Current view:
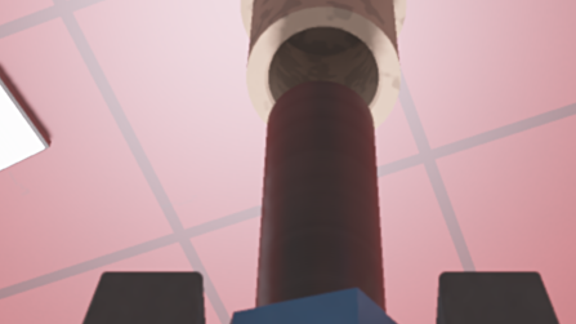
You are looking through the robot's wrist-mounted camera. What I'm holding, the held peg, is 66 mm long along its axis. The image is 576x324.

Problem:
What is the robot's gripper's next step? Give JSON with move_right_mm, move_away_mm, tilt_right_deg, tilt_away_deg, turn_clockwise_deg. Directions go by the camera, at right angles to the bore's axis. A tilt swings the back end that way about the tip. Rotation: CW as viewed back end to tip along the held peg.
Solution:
{"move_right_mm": 0.4, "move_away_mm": -0.4, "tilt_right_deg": 0, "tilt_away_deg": 0, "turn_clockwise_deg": 0}
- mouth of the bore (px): (323,79)
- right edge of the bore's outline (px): (379,79)
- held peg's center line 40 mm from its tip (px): (320,301)
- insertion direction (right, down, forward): [0.00, -0.61, 0.79]
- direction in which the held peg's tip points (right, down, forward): [0.00, -0.61, 0.79]
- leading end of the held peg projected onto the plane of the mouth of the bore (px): (320,82)
